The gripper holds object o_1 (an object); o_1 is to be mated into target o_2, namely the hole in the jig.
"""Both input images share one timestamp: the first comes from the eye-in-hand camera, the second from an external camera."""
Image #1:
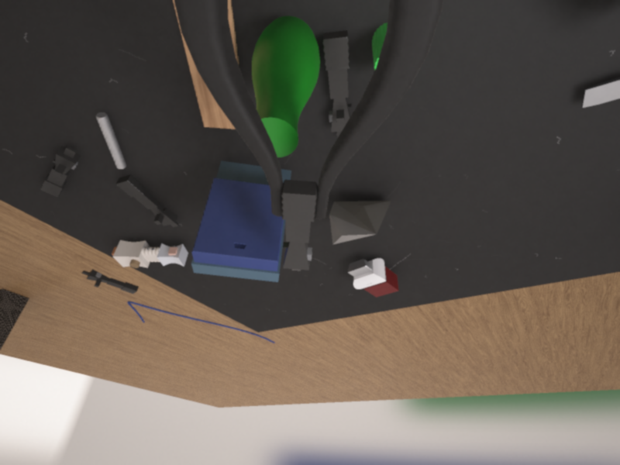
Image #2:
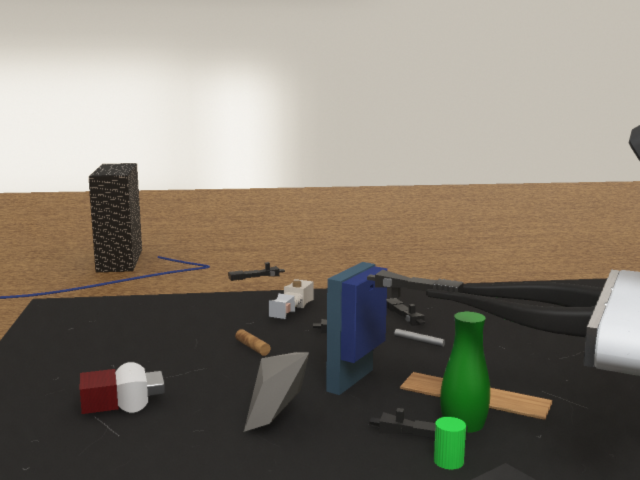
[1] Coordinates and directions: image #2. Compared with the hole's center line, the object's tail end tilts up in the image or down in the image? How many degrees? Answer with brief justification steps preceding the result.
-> Tip at [368, 276]
50 mm back along its center line: [435, 286]
If it were straight, that would be at [433, 288]
The difference has a component of 2.9 px up in the image
At about 1.46 px/mm, that's 2.9 / 1.46 = 2.0 mm
Its tail end leans asin(2.0 / 50) = 2° that way, so its tip points down in the image
Final answer: Up, 2°

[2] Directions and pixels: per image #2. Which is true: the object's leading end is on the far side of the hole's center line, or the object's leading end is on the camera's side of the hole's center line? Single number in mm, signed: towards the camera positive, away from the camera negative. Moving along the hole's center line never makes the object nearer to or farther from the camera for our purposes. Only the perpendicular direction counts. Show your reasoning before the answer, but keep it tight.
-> Image #2: tip at [368, 276], hole at [371, 287]
Image #1: tip at [296, 268], hole at [239, 245]
Let g be the gap along the axis, d the offset away from image #2's camera, and s the offset downward in image #2
s ≈ -7.1 mm
In image #2 it looks -3.6 mm out along the axis: 0.9 g + 0.44 d = -3.6
In image #1 it looks 30.5 mm across the axis (right is positive): -0.85 d + 0.53 s = 30.5
Solving: g = 15.7 mm, d = -40.3 mm
Final answer: 40.3

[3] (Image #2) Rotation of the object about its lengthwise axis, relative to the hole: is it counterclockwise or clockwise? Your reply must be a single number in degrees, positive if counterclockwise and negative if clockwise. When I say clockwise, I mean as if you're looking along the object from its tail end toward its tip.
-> 0

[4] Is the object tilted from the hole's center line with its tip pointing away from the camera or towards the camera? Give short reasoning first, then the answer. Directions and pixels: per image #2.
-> If it were straight, the object would be seen about 63° from end-on
It's seen about 68° from end-on
Its tail end leans 68 - 63 = 5° away from the camera, so its tip points towards the camera
Final answer: Towards
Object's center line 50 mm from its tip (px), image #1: [298, 214]
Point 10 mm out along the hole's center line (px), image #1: [239, 237]
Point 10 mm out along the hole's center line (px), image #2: [383, 289]
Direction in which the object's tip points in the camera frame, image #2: [-0.89, -0.11, 0.44]
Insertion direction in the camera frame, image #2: [-0.85, -0.13, 0.51]
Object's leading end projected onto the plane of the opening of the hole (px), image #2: [349, 273]
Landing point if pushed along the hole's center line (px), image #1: [293, 281]

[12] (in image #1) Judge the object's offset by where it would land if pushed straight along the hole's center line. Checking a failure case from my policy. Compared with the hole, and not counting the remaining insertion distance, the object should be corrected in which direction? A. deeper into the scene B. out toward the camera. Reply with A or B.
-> A

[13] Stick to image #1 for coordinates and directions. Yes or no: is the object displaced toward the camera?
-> Yes
